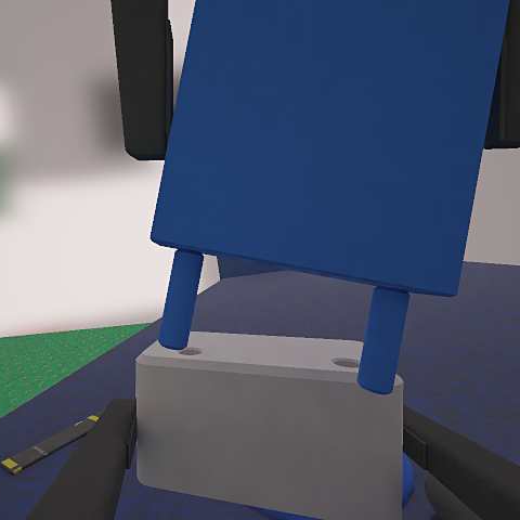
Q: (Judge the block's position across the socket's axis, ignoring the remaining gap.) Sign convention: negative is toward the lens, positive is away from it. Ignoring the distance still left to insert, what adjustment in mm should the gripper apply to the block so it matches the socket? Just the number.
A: 17.1
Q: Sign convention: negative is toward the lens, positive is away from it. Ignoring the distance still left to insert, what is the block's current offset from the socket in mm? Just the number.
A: -17.1
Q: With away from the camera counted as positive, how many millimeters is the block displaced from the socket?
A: -17.1 mm
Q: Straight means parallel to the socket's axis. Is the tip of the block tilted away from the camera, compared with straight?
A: No
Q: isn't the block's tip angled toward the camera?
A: yes
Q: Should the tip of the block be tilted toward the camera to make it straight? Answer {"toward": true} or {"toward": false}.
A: {"toward": false}
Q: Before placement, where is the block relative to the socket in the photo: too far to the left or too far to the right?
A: It's too far to the right.
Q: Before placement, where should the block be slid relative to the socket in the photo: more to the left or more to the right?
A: It should be slid more to the left.
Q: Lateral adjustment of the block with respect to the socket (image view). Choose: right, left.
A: Left
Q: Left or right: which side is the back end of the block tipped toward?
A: Right
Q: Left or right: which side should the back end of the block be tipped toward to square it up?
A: Left
